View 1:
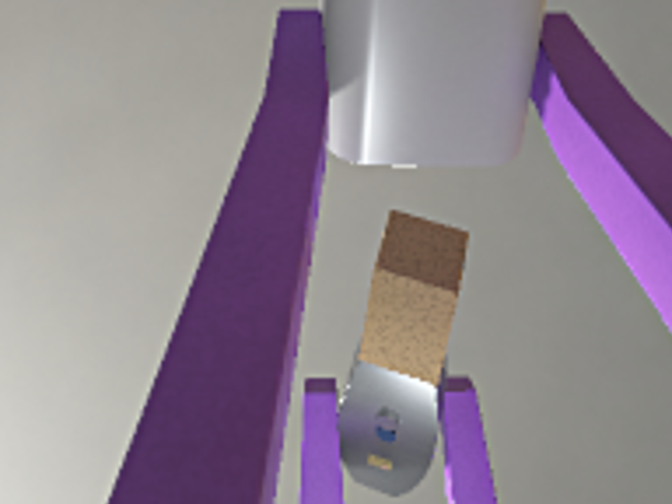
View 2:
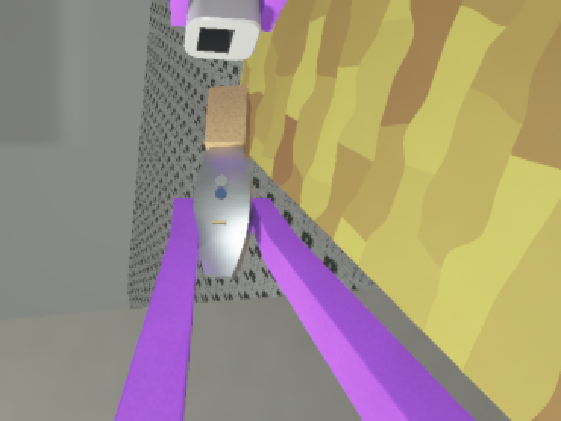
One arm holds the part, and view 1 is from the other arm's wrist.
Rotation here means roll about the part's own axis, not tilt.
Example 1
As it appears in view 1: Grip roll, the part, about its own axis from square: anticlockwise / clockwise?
clockwise
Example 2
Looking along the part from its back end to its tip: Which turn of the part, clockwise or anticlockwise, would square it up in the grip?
clockwise
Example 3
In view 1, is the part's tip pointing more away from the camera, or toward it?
toward
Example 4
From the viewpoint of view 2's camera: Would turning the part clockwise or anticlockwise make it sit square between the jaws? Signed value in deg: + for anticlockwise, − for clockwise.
-17
